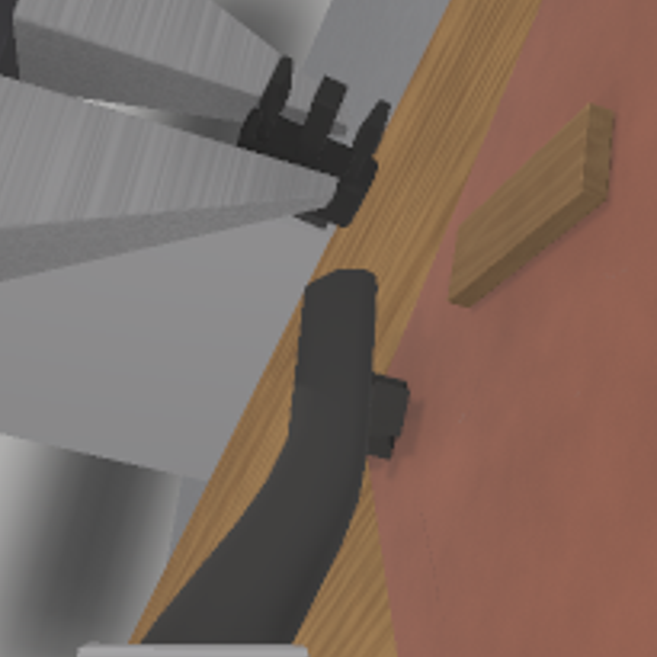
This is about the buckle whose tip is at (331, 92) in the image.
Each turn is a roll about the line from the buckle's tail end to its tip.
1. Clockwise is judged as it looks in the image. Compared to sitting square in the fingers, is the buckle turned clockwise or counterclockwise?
Clockwise
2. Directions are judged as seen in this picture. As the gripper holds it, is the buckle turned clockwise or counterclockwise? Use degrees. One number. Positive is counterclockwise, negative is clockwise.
-12
